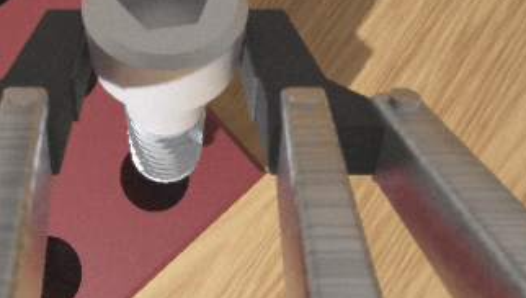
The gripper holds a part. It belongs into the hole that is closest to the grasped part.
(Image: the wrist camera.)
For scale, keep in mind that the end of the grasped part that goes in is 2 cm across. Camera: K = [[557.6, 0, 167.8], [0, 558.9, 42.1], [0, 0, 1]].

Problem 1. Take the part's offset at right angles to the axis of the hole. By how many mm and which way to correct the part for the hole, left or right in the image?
3.9 mm left
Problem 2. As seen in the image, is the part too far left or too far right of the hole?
Too far right
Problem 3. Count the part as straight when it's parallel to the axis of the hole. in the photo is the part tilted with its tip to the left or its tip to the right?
left
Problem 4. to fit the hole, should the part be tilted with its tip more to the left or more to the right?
right
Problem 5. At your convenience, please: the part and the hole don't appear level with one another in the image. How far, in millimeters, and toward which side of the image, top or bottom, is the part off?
Toward the top, 7.0 mm
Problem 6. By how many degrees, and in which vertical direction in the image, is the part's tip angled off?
24° down
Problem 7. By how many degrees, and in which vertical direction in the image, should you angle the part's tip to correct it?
24° up
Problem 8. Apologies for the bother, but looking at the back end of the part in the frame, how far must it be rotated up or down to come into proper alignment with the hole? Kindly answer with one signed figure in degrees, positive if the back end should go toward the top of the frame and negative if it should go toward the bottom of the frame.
-24°
